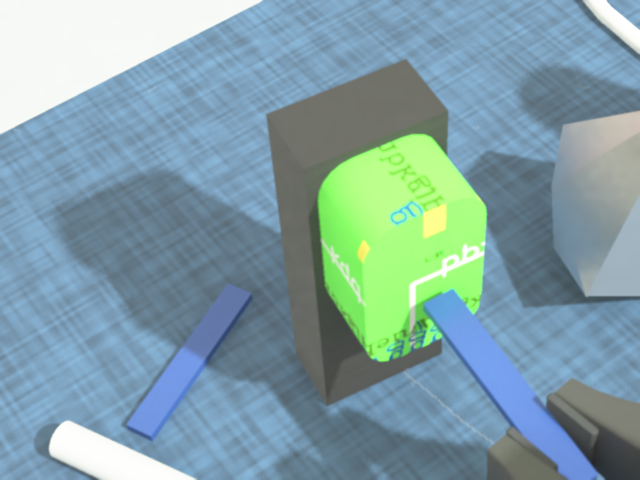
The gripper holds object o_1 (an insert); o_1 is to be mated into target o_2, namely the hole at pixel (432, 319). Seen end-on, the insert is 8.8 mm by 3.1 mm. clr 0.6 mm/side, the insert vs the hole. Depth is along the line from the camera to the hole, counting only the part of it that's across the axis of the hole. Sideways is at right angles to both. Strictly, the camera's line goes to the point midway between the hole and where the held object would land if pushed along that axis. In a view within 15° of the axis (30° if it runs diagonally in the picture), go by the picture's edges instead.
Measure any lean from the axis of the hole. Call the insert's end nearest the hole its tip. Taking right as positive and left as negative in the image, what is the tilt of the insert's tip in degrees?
-2°
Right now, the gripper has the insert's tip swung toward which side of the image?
Left
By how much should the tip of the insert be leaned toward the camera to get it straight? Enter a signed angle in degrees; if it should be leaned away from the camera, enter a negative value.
-7°
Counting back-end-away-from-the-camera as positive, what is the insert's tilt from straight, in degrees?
7 degrees
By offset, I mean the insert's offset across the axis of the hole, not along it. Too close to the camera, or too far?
Too close.
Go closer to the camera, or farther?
Farther.
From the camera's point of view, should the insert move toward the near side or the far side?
Toward the far side.
